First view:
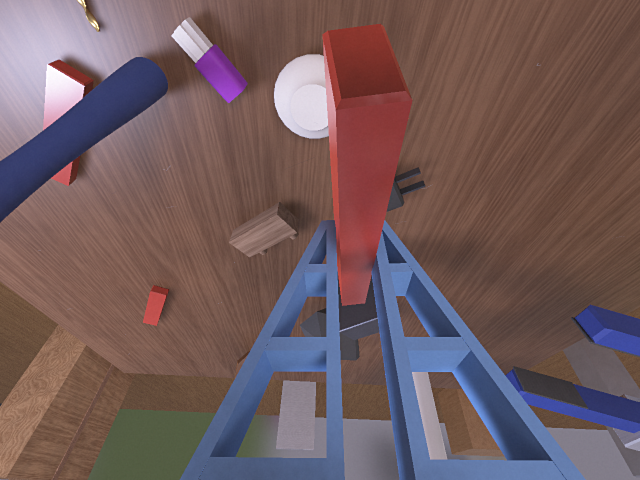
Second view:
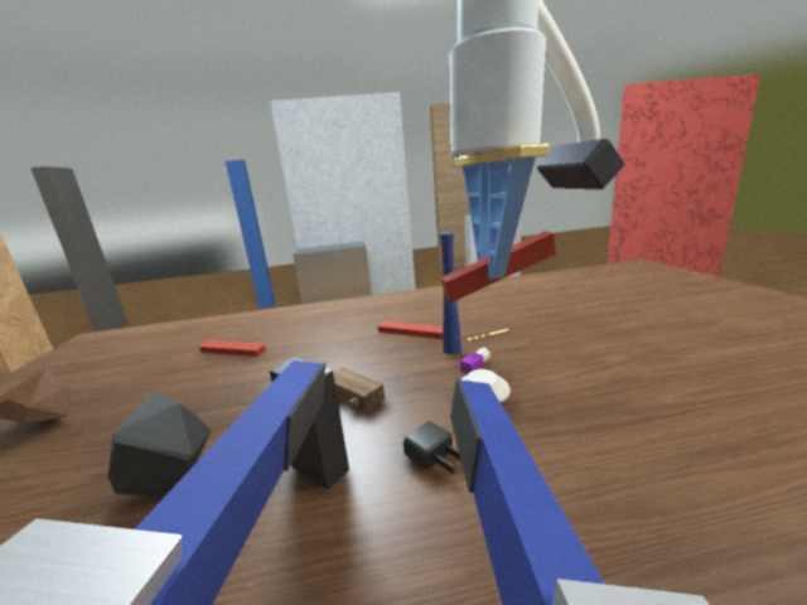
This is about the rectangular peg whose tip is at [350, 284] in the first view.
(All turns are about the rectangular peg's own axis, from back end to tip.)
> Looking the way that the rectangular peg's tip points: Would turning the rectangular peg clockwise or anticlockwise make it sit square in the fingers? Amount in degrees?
Clockwise, 5 degrees
